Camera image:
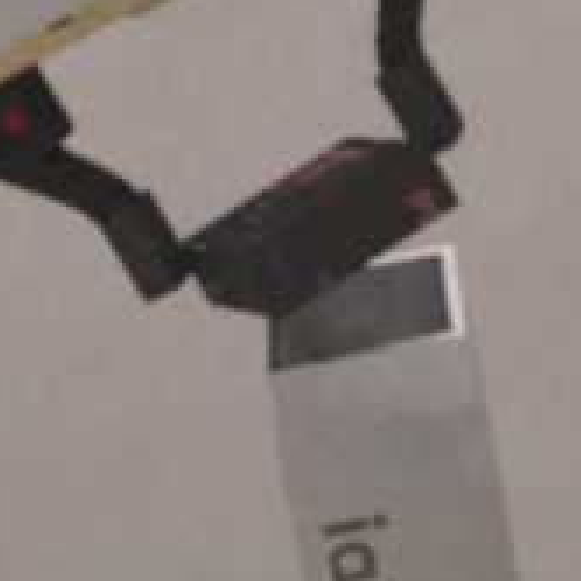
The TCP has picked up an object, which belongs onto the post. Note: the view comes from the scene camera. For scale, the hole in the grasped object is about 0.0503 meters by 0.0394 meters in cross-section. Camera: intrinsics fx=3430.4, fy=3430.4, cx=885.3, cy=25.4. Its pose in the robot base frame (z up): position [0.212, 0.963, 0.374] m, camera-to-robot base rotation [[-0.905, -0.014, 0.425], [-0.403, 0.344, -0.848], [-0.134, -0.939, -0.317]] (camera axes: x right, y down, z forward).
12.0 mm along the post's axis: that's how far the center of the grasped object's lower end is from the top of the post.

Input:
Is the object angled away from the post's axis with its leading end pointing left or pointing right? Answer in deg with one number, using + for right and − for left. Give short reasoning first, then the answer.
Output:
Leading end at (334, 256)
10 mm back along its center line: (308, 213)
If it were straight, that would be at (324, 209)
The difference has a component of 16.5 px left
At about 5.16 px/mm, that's 16.5 / 5.16 = 3.2 mm
Its upper end leans asin(3.2 / 10) = 19° that way, so its leading end points right
Final answer: 19

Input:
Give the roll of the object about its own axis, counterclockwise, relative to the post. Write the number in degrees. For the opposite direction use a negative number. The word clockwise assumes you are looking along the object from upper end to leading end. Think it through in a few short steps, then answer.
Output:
Across its leading end, its midline runs from (244, 313) to (421, 200)
Matched to the post, that would run from (240, 308) to (426, 205)
So it's rolled about 21° counterclockwise
Final answer: 21

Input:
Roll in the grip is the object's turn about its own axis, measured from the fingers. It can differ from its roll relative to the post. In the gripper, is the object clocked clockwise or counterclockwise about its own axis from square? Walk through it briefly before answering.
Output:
Across its leading end, its midline runs from (244, 313) to (421, 200)
Square in the fingers, that would run from (243, 303) to (425, 209)
So it's rolled about 30° counterclockwise
Final answer: counterclockwise

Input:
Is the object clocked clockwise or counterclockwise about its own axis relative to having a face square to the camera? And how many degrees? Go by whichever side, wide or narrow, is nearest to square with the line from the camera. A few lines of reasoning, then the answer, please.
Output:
Across its leading end, its midline runs from (244, 313) to (421, 200)
Square to the camera, that would run from (240, 311) to (426, 202)
So it's rolled about 13° counterclockwise
Final answer: 13 degrees counterclockwise

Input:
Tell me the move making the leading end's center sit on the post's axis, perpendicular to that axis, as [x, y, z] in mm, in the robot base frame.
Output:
[-2.4, -3.1, 0.0]

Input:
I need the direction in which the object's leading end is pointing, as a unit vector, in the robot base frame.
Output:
[-0.35, -0.06, -0.93]

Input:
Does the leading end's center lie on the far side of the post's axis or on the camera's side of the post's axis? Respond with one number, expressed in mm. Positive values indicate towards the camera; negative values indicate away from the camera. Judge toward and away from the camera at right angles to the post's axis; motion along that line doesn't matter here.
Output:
1.0

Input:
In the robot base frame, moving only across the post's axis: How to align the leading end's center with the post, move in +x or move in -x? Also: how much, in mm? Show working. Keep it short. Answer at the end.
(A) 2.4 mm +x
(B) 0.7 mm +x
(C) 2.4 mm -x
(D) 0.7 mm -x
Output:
Move right ≈ 3.7 mm, along [-0.80, -0.60, 0.00]
Move away from the camera ≈ 1.0 mm, along [0.60, -0.80, 0.00]
x: 3.7 × -0.8 + 1.0 × 0.6 = -2.4 mm
Final answer: C

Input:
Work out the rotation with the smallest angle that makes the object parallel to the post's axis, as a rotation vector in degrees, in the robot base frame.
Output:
[4, -21, 0]

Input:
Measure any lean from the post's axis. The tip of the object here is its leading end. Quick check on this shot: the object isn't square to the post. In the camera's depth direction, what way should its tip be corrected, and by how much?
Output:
Away from the camera, 10°

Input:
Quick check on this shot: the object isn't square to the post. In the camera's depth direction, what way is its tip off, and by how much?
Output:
Toward the camera, 10°

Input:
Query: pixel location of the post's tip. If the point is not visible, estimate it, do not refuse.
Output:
(363, 306)

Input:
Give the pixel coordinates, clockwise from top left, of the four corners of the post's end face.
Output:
(266, 279), (452, 244), (466, 334), (266, 372)

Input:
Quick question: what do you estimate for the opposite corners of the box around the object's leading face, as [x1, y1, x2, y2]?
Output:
[211, 197, 462, 321]

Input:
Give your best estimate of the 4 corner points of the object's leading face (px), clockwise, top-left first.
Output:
(211, 307), (382, 197), (462, 203), (280, 321)

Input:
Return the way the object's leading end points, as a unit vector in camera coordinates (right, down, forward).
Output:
[0.47, 0.86, 0.20]

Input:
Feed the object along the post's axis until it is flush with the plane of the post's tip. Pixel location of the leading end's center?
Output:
(345, 311)
